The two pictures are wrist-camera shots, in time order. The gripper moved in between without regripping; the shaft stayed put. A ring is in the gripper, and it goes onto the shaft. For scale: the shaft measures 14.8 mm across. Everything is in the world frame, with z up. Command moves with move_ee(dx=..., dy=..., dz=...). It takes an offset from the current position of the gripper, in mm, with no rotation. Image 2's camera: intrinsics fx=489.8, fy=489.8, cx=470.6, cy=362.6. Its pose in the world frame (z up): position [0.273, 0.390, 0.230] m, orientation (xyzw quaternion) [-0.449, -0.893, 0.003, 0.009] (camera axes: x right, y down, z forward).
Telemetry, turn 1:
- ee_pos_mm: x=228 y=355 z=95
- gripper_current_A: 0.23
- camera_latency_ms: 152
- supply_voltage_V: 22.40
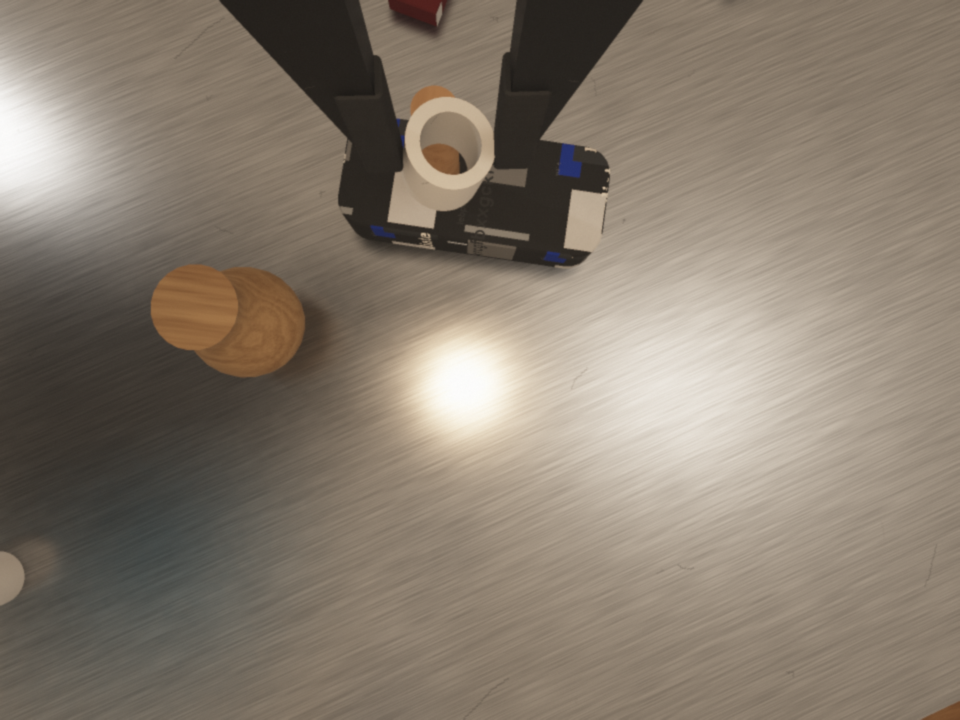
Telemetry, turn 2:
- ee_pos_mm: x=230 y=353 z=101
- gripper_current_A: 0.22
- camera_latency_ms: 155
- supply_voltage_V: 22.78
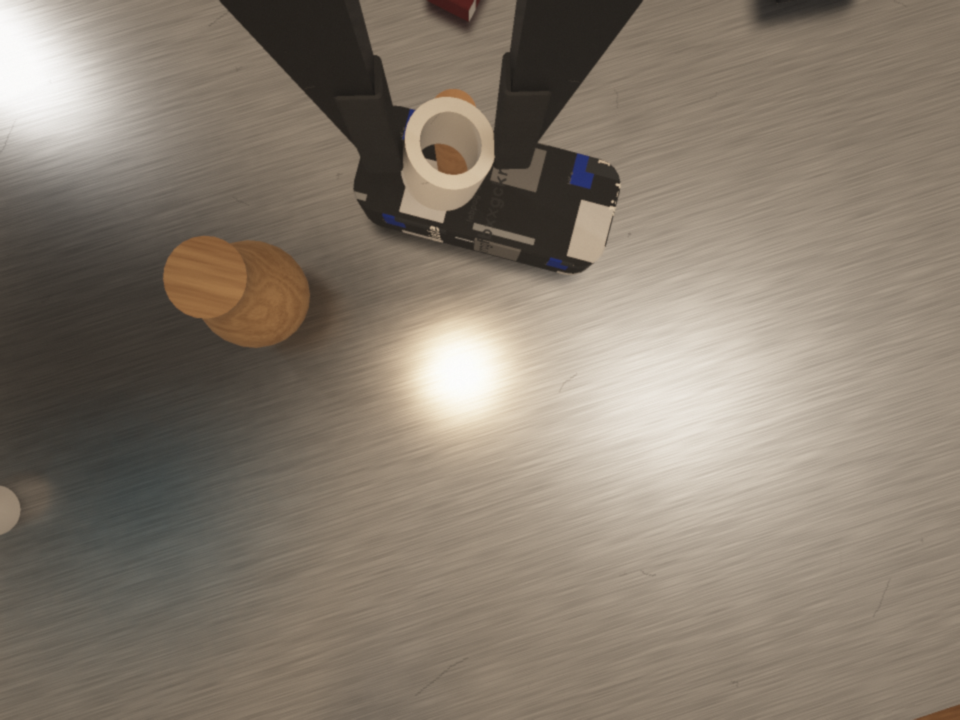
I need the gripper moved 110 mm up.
move_ee(dx=0, dy=0, dz=110)
